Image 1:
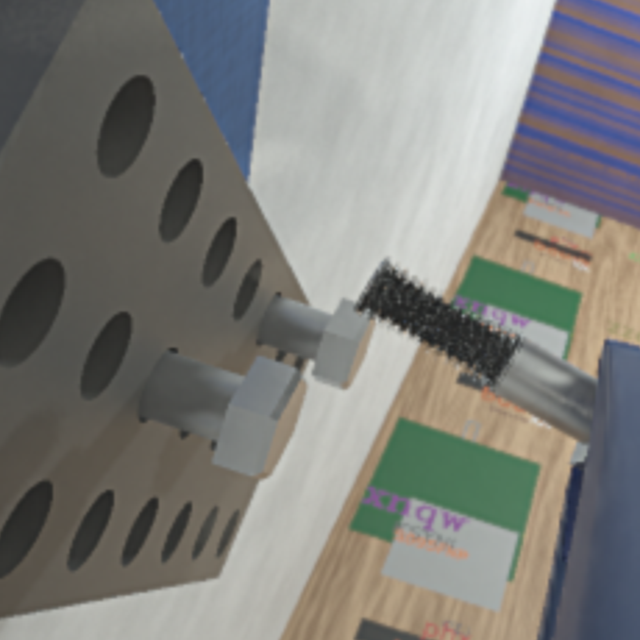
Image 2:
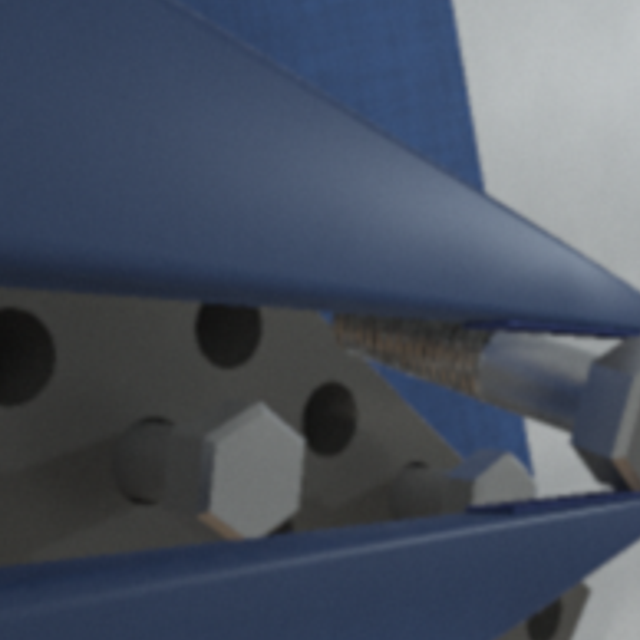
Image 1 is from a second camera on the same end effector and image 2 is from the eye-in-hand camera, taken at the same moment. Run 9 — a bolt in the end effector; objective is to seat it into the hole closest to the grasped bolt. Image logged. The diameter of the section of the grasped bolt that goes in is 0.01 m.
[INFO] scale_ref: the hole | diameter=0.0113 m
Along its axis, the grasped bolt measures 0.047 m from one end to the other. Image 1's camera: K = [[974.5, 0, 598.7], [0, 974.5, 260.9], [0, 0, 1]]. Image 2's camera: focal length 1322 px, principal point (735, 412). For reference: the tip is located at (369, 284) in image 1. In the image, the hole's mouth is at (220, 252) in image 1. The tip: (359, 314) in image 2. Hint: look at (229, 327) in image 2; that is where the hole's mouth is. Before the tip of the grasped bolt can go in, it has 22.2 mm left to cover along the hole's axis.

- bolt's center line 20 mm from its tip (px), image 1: (486, 351)
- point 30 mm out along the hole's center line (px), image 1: (413, 319)
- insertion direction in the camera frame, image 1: [-0.94, -0.33, -0.07]
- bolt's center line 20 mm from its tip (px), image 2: (481, 357)
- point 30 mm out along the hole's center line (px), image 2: (404, 341)
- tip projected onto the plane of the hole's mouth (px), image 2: (232, 305)
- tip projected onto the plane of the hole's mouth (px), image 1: (225, 234)
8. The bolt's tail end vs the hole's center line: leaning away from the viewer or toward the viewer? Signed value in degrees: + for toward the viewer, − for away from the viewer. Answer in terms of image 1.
-3.8
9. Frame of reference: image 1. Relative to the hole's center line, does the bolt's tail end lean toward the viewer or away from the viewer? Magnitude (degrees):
3.8° away
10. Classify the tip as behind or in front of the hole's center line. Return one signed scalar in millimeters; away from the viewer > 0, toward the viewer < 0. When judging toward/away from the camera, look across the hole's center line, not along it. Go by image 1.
-1
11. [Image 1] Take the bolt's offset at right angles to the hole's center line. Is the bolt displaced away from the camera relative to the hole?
No
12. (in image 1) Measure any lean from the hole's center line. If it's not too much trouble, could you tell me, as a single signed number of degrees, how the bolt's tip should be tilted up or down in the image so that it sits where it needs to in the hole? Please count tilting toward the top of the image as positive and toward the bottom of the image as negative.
-11.1°
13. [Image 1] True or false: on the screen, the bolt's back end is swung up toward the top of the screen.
False
